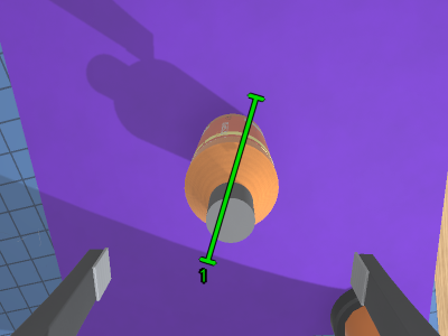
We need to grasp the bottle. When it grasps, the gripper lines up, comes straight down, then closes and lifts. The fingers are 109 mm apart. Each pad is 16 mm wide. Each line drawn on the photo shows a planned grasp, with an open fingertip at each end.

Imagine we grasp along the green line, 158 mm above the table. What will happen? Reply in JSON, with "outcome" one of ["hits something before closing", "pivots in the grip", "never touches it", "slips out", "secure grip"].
{"outcome": "secure grip"}
